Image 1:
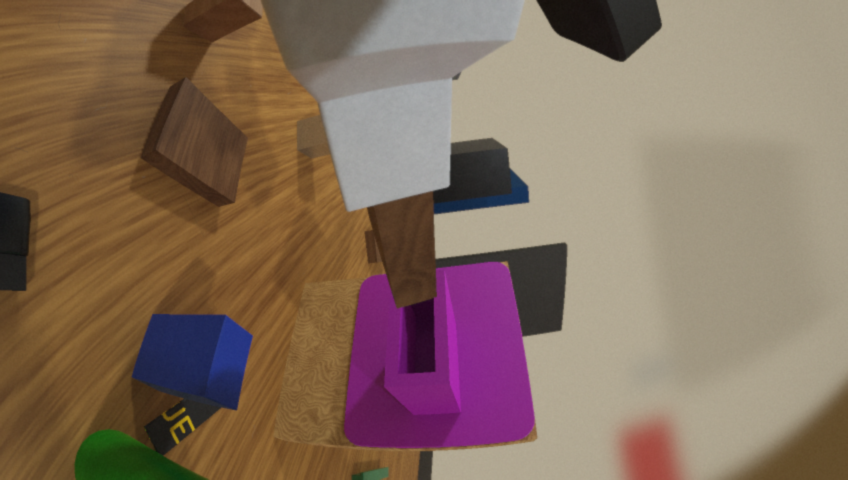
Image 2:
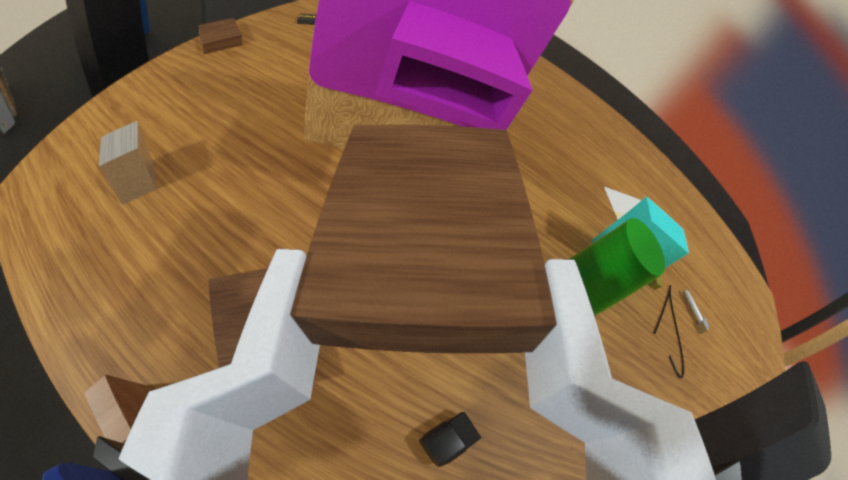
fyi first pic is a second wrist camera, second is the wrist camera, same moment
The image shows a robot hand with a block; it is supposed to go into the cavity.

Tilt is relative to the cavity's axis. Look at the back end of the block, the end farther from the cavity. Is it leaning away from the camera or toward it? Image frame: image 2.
Toward it

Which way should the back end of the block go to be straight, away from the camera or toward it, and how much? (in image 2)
Away from the camera, 7 degrees.

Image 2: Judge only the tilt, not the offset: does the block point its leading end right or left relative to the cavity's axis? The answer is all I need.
Left

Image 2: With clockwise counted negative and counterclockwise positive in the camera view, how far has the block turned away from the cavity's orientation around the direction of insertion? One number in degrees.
+18°

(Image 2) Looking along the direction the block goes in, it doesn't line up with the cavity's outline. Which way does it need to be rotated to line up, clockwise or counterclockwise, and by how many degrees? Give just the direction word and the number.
clockwise 18

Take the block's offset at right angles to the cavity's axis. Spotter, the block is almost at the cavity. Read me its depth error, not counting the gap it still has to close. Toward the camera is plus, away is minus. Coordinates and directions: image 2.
+3.7 mm

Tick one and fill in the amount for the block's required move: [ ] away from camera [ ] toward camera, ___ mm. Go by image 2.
Away from camera, 3.7 mm

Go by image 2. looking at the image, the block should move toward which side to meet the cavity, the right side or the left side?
the right side

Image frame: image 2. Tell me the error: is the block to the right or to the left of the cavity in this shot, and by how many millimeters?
To the left, 7.5 millimeters
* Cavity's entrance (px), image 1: (416, 323)
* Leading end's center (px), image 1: (398, 253)
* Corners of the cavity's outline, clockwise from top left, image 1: (401, 283), (433, 279), (435, 371), (397, 373)
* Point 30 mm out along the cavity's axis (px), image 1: (402, 289)
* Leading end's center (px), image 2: (429, 144)
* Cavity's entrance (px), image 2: (453, 89)
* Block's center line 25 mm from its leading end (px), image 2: (427, 196)
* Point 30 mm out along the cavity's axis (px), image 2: (452, 131)
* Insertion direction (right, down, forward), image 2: [0.07, -0.84, 0.54]
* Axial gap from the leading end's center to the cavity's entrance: 42.4 mm
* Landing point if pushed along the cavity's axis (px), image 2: (435, 81)
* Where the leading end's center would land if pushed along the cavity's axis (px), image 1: (419, 308)
